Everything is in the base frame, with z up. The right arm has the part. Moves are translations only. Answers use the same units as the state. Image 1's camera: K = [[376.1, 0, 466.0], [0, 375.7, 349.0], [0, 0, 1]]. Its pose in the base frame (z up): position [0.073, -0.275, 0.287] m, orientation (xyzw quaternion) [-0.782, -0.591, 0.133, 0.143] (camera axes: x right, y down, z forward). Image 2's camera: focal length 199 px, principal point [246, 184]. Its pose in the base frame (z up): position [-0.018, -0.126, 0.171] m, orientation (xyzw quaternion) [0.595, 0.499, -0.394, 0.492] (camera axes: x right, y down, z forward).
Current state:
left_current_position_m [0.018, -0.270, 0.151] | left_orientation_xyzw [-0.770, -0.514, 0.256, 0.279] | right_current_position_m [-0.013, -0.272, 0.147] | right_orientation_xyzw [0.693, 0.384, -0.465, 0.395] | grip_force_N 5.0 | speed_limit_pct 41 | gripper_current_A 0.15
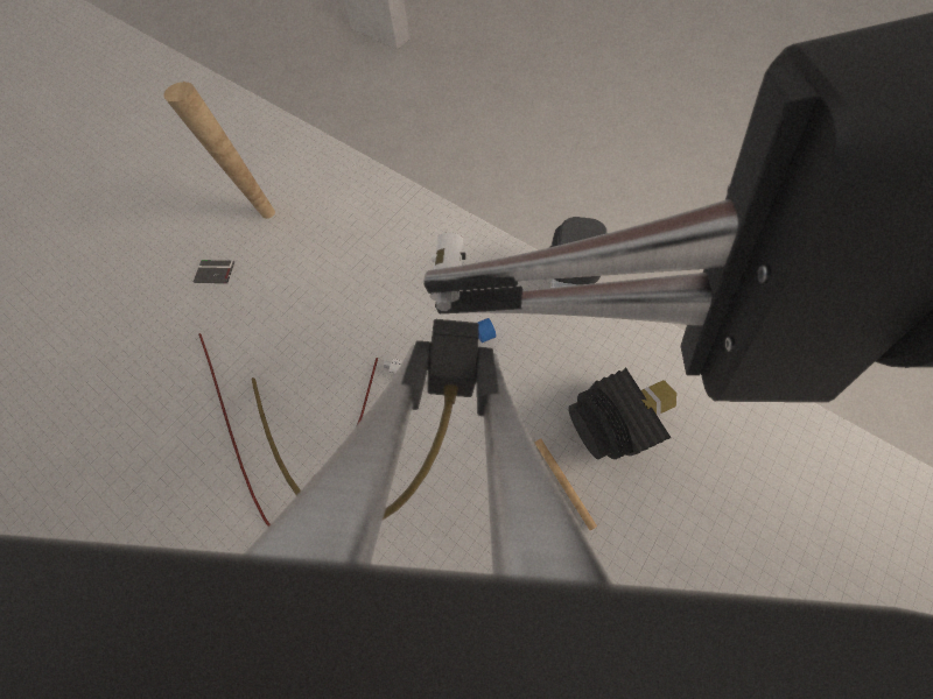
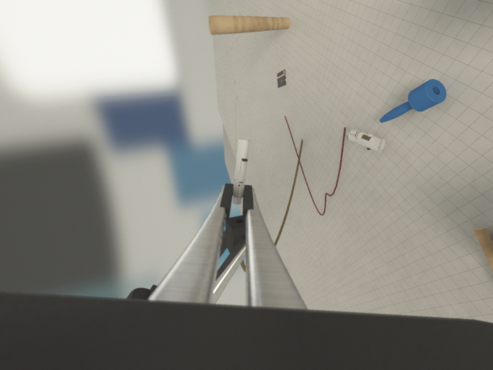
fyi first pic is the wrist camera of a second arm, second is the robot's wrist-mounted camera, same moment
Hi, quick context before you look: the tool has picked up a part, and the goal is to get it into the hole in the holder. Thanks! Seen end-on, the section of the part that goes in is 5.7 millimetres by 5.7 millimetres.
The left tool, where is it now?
[0.018, -0.270, 0.151]
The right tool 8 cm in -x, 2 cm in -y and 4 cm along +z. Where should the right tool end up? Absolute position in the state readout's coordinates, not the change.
[-0.093, -0.292, 0.187]
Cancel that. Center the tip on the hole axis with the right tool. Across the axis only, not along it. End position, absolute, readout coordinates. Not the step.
[-0.011, -0.267, 0.146]
